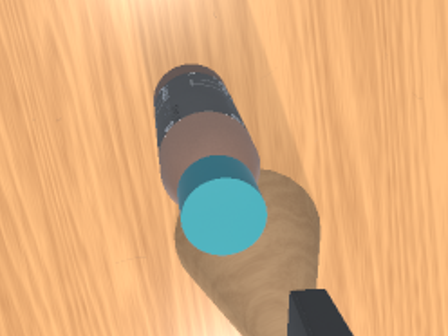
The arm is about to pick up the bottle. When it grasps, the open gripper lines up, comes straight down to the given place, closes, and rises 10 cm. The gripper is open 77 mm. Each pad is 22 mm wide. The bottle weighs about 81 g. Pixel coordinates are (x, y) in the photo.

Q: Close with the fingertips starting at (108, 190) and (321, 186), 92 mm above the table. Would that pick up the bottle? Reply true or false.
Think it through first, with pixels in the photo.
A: Way in: clear.
The fingers overlap it by 22 mm from their tips.
Width at the pads: 28 mm
Once gripped, the pads press on it about 20° from head-on.
Weight: about 81 g
Center of mass: (201, 139), 2 mm horizontally from the middle of where it's gripped
The pads can hold that.
Answer: true
